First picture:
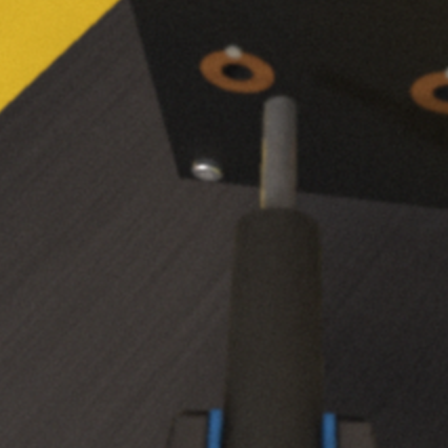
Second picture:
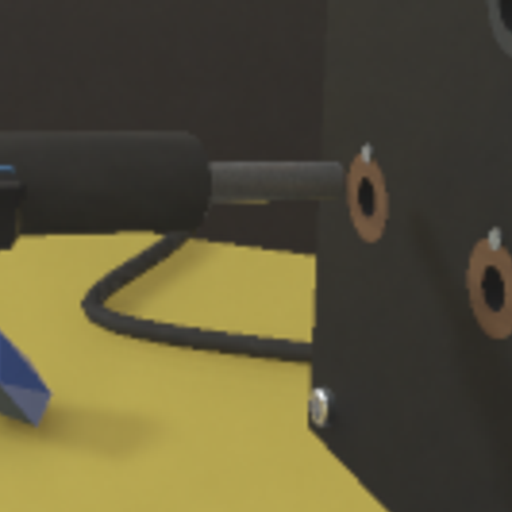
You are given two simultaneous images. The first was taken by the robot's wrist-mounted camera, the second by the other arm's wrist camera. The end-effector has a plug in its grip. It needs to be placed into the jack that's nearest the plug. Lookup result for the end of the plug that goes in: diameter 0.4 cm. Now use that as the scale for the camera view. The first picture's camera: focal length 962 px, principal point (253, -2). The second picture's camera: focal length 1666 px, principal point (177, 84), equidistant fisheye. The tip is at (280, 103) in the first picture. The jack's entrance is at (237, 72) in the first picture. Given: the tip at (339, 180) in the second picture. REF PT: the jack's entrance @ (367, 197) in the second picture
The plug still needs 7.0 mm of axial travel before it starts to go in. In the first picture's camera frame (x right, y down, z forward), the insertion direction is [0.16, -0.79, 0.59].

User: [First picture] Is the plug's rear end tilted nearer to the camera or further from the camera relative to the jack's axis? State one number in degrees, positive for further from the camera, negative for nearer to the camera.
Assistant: -8
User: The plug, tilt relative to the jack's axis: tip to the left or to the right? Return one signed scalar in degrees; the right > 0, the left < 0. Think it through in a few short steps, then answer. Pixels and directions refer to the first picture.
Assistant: Tip at (280, 103)
30 mm back along its center line: (274, 334)
If it were straight, that would be at (240, 344)
The difference has a component of 30.1 px to the right
At about 9.56 px/mm, that's 30.1 / 9.56 = 3.1 mm
Its rear end leans asin(3.1 / 30) = 6° that way, so its tip points to the left
=> -6
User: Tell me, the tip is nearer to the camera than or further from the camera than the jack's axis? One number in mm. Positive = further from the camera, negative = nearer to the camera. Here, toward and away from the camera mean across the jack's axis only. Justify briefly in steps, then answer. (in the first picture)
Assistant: The first picture: tip at (280, 103), jack at (237, 72)
The second picture: tip at (339, 180), jack at (367, 197)
Let g be the gap along the axis, d the offset away from the first picture's camera, and s the offset to the right in the first picture
s ≈ 6.3 mm
In the first picture it looks 2.7 mm out along the axis: 0.85 g + 0.52 d - 0.01 s = 2.7
In the second picture it looks -2.1 mm across the axis (down is positive): 0.87 d + 0.5 s = -2.1
Solving: g = 6.9 mm, d = -6.0 mm
=> -6.0
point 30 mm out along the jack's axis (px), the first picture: (193, 289)
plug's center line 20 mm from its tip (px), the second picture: (169, 183)
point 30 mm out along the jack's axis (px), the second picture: (107, 225)
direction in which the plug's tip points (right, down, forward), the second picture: [0.88, 0.01, 0.47]
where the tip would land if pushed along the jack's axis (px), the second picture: (399, 173)
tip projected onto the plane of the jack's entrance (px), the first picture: (288, 56)
